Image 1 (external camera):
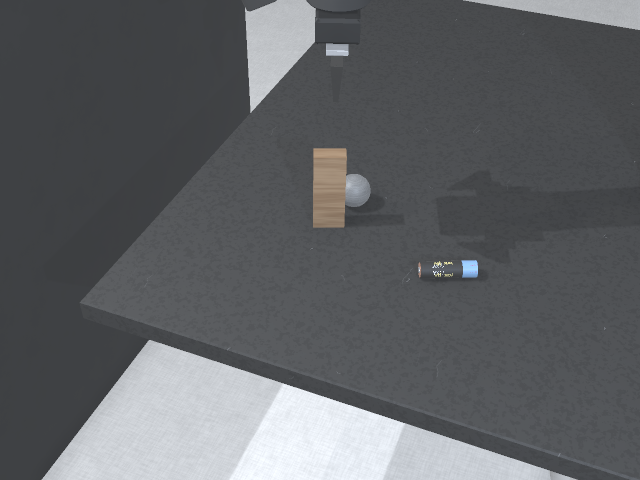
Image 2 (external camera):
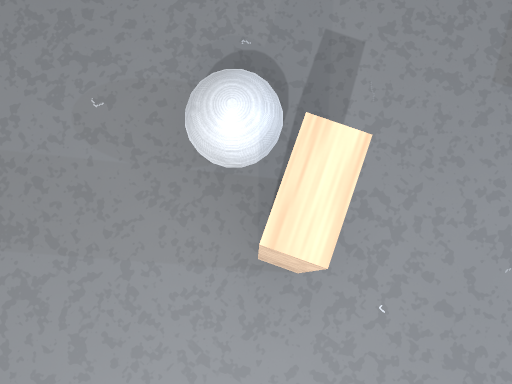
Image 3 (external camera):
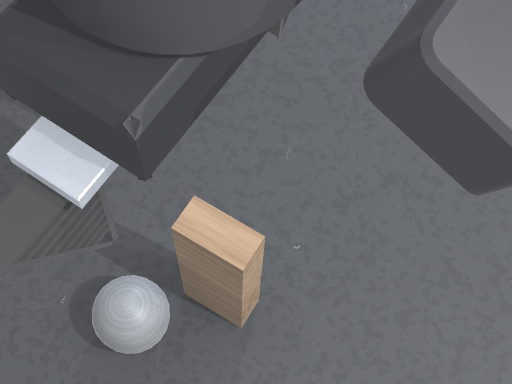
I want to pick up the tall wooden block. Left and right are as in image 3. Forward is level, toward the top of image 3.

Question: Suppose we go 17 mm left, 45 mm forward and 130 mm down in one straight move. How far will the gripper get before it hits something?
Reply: All the way
